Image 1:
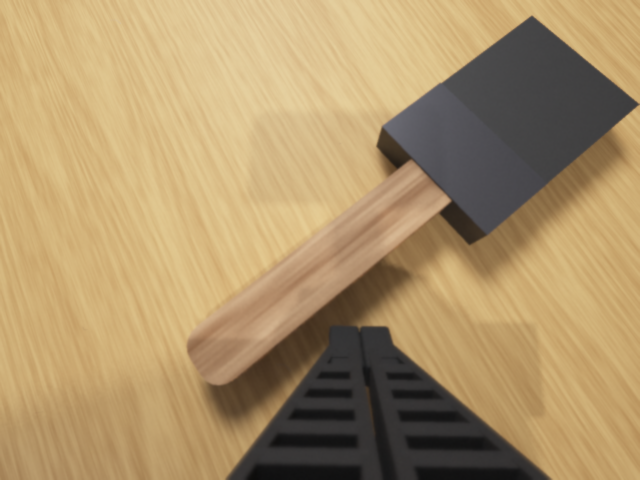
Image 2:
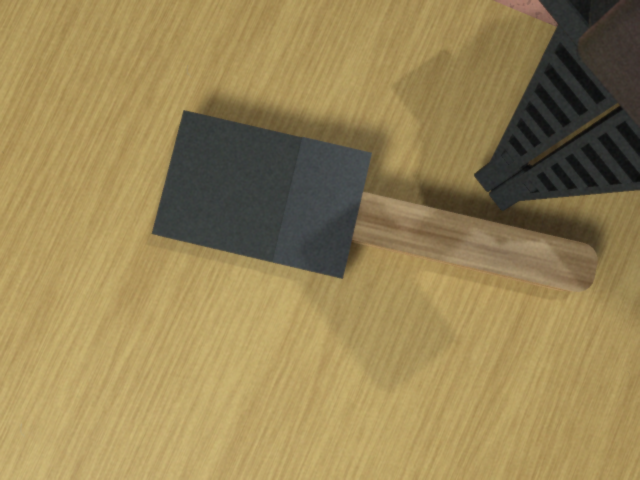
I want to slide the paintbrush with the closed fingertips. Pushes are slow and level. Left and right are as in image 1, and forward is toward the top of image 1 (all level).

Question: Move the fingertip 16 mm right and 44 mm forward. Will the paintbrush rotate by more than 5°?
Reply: Yes.

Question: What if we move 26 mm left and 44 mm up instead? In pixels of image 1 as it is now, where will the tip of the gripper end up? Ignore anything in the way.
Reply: [232, 341]

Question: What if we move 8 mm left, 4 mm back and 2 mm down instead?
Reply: [332, 347]
